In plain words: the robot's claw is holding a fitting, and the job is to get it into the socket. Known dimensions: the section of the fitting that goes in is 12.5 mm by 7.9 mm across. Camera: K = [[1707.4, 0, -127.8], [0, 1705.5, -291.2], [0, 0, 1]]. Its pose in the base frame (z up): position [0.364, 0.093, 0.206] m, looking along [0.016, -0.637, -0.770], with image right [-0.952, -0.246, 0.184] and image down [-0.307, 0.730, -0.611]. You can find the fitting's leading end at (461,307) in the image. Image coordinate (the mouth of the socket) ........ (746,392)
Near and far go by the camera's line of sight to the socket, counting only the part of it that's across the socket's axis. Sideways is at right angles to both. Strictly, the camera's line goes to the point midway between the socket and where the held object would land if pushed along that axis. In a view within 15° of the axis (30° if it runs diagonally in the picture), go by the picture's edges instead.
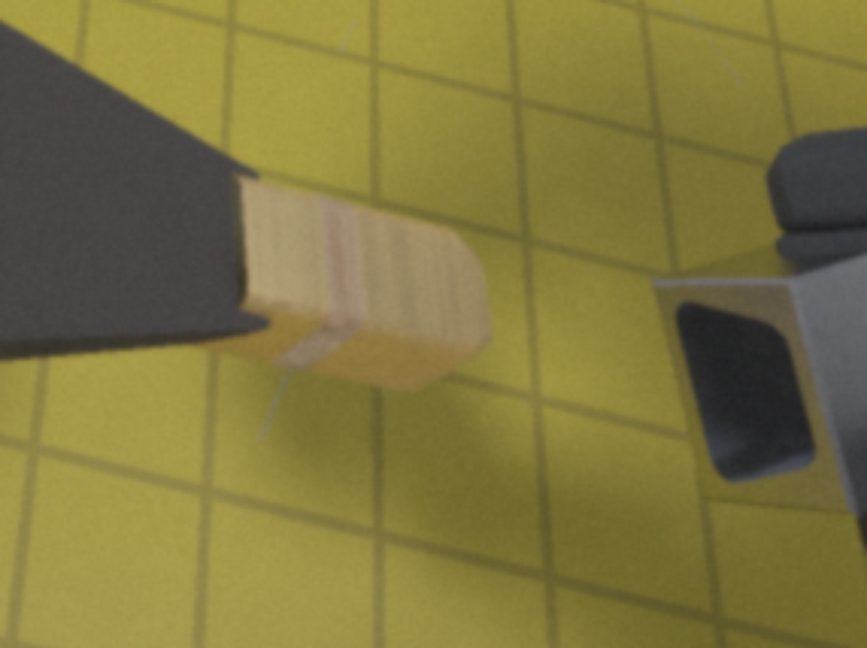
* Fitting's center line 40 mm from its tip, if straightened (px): (57,422)
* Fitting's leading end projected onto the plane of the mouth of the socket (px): (634,258)
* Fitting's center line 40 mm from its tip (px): (23,204)
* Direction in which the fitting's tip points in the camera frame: [0.88, 0.30, 0.36]
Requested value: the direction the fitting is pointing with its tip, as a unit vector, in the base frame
[-0.93, -0.22, -0.30]
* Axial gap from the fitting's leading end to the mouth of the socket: 22 mm
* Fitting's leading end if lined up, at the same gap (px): (572,458)
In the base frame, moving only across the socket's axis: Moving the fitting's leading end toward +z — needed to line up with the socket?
Yes
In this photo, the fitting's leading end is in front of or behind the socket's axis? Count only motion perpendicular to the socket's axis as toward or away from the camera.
Behind
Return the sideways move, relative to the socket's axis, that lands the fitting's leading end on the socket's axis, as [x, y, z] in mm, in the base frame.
[-7.6, 9.9, 2.4]
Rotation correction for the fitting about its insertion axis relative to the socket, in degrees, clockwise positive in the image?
+12
